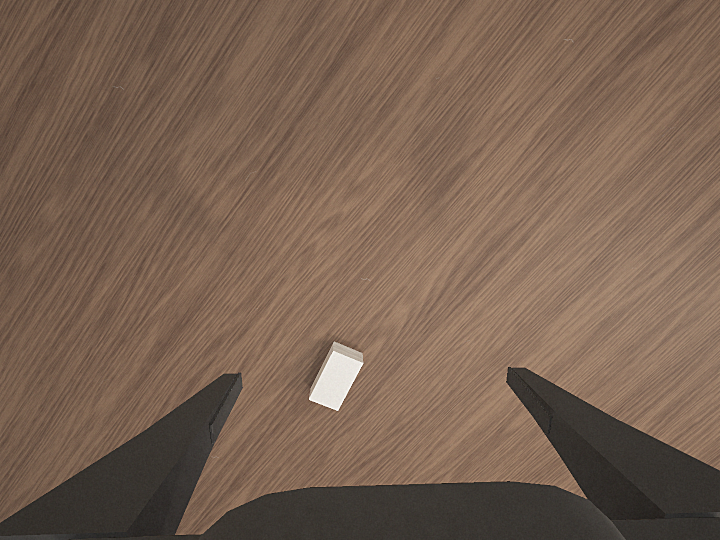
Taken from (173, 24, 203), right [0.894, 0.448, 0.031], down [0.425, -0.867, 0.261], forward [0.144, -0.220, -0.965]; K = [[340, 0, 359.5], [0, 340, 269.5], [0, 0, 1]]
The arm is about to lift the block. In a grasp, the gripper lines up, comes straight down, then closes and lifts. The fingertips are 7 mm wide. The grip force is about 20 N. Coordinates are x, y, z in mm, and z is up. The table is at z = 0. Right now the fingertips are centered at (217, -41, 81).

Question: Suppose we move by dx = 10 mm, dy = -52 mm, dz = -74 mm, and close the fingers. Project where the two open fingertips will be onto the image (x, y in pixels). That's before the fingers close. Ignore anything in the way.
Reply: (260, 383) and (425, 380)

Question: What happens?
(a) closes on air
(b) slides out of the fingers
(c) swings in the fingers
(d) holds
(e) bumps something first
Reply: d

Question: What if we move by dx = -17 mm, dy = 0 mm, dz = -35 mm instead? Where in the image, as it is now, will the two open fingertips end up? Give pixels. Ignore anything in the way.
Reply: (230, 325) and (446, 322)

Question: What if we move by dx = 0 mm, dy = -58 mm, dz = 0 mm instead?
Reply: (193, 484) and (436, 477)

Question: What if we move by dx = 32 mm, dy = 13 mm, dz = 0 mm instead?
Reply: (327, 383) and (587, 377)

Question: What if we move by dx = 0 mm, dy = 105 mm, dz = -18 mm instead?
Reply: (357, 136) and (631, 135)

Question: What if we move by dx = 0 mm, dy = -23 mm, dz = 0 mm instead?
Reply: (221, 423) and (477, 417)

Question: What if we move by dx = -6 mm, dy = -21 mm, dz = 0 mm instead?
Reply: (209, 413) and (467, 407)
